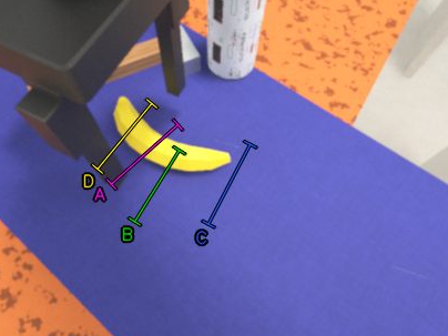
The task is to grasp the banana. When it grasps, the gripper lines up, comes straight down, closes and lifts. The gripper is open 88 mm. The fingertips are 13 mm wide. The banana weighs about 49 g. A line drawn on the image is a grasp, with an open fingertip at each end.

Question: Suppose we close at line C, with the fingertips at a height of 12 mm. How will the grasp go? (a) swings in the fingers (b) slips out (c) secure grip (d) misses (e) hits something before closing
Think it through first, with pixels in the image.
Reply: Open fingertips: (208, 224) and (250, 144)
Way in: clear.
Between the pads: nothing. They close 10 mm to the side of it.
Answer: d
